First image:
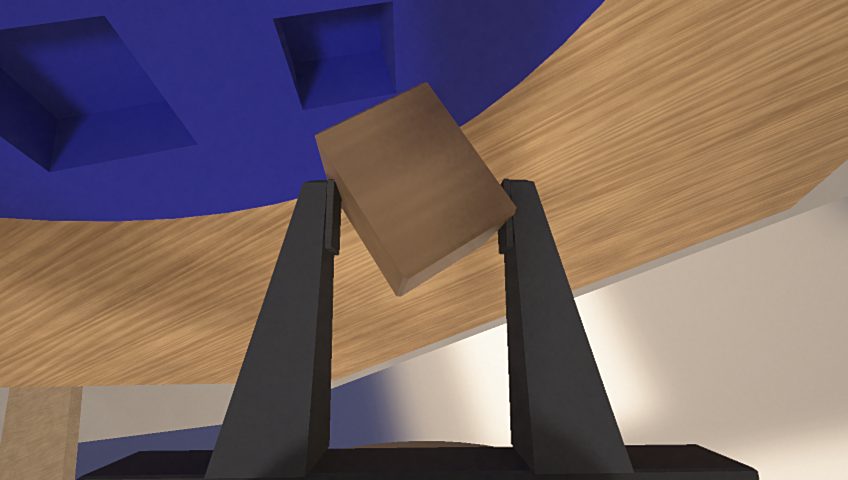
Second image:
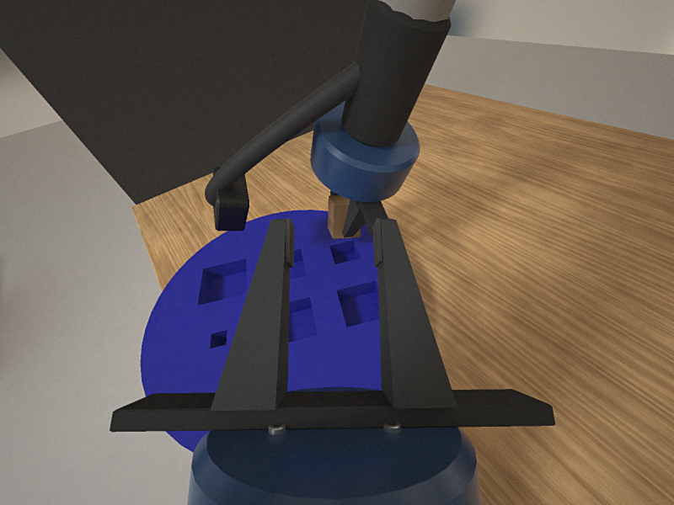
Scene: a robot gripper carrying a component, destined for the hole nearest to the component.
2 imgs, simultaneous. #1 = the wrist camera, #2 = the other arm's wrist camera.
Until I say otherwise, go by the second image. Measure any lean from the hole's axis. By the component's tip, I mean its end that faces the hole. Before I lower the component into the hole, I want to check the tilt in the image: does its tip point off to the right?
No

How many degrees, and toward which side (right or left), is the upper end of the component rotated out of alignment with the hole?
8° to the right

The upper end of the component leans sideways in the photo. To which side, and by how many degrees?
Right, 8°

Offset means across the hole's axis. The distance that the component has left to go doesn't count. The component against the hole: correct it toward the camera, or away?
toward the camera

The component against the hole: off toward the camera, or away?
away

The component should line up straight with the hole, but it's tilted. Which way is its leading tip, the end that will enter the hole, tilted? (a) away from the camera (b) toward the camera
b

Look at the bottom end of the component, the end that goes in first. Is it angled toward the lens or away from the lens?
toward

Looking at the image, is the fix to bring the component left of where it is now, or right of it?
The fix is to bring it left.
